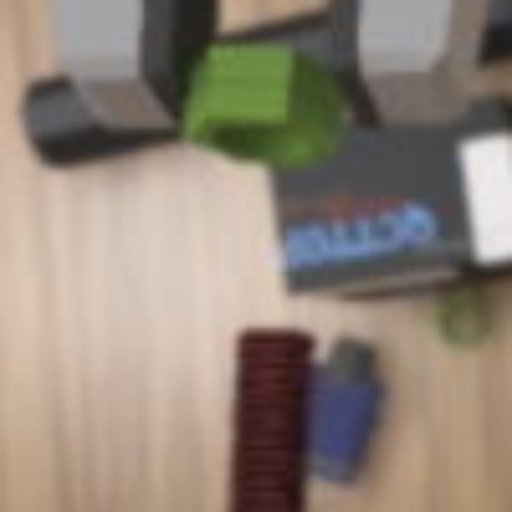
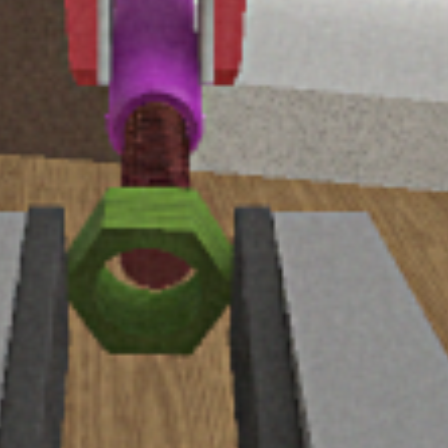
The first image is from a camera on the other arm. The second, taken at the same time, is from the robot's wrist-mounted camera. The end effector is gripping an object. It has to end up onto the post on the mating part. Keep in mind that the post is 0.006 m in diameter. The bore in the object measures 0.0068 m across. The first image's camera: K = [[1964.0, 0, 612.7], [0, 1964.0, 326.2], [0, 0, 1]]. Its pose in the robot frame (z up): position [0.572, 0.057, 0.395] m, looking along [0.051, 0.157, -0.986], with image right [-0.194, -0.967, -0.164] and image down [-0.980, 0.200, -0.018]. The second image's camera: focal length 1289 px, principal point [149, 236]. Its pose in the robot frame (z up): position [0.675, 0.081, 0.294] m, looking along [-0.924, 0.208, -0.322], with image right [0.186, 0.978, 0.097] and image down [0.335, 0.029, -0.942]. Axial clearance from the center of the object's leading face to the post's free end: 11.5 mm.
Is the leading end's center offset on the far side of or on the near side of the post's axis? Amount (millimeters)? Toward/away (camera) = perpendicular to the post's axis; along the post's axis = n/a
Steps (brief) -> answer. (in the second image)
The second image: leading end at [152, 248], post at [156, 259]
The first image: leading end at [261, 143], post at [276, 336]
Let g be the gap along the axis, d the offset away from the second image's camera, and s the offset to the right in the second image
s ≈ -0.3 mm
In the second image it looks -0.7 mm out along the axis: 0.56 g + 0.83 d = -0.7
In the first image it looks 13.3 mm out along the axis: 0.97 g - 0.25 d - 0.06 s = 13.3
Solving: g = 11.5 mm, d = -8.6 mm
So: Near side, 8.6 mm
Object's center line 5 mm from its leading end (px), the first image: [269, 75]
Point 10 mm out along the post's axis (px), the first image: [283, 204]
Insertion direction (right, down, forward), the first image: [-0.01, 0.96, -0.27]
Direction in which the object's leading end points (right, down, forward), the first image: [-0.06, 0.96, -0.26]
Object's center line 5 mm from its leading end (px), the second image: [148, 292]
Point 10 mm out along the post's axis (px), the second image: [157, 339]
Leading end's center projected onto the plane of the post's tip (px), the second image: [151, 160]
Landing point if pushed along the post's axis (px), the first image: [252, 302]

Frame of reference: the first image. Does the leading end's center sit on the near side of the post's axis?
Yes
